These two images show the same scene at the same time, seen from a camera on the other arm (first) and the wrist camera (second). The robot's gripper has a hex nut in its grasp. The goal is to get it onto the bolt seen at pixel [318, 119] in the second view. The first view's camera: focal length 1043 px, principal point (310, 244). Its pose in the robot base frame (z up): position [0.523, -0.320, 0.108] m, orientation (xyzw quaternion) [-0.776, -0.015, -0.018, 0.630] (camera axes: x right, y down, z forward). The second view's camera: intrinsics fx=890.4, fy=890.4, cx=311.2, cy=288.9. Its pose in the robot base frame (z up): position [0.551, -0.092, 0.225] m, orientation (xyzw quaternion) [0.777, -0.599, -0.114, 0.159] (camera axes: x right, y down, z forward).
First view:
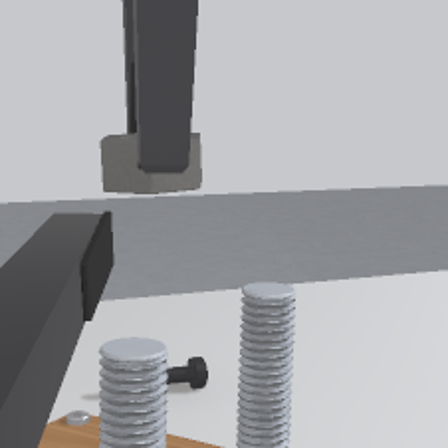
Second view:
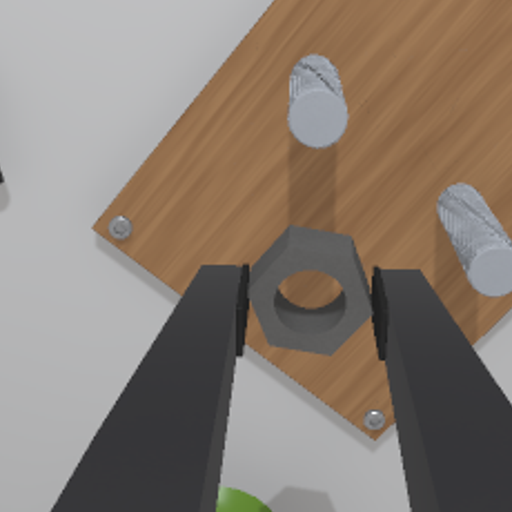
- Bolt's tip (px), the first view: (269, 288)
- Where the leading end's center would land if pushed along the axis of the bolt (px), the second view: (309, 238)
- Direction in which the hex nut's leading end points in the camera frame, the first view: [0.02, 0.98, 0.20]
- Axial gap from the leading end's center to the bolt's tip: 21.5 mm
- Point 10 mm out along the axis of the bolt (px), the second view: (319, 130)
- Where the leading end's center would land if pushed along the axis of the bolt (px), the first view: (152, 288)
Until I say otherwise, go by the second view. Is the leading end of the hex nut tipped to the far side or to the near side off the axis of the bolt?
Near side
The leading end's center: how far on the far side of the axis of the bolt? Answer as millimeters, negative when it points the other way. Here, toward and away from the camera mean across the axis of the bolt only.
24.4
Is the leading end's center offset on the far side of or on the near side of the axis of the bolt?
Far side
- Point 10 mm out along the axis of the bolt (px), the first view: (270, 242)
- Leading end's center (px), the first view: (154, 186)
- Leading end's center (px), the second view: (310, 277)
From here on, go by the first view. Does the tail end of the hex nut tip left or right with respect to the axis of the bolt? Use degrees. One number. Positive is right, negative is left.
-4
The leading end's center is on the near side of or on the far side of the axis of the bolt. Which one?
Near side
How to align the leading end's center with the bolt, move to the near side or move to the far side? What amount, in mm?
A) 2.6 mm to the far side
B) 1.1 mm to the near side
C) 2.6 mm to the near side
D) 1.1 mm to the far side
A
